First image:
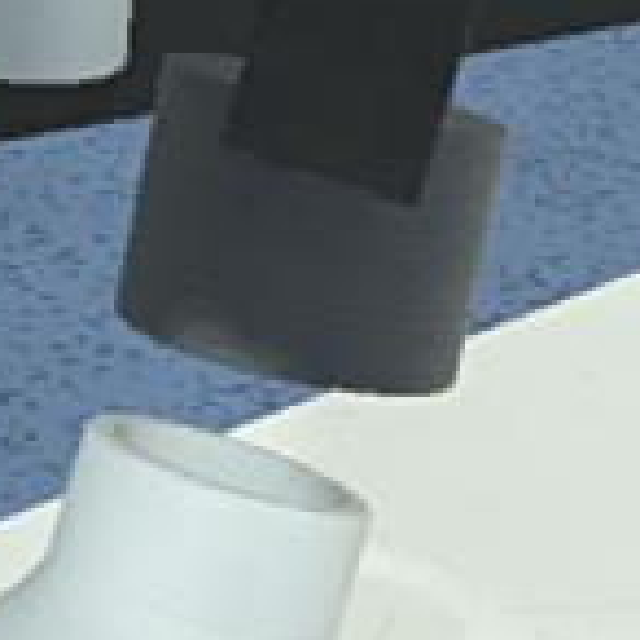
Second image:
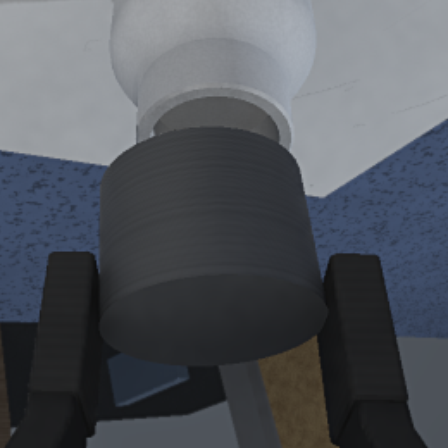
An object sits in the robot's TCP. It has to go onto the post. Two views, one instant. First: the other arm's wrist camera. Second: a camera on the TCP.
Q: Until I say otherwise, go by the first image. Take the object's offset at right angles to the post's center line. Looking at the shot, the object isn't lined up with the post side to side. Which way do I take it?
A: Left
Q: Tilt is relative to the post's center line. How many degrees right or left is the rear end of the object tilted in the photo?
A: 5° left.
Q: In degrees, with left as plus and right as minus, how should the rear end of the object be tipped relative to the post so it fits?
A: -5°
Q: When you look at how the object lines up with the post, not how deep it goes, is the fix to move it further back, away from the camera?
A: No
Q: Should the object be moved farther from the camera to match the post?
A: No
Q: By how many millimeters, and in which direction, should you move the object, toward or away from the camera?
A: 3.3 mm toward the camera
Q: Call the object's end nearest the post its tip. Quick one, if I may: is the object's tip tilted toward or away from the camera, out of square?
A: Away
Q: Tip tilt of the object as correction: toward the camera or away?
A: As correction, the tip should be tilted 4° toward the camera.
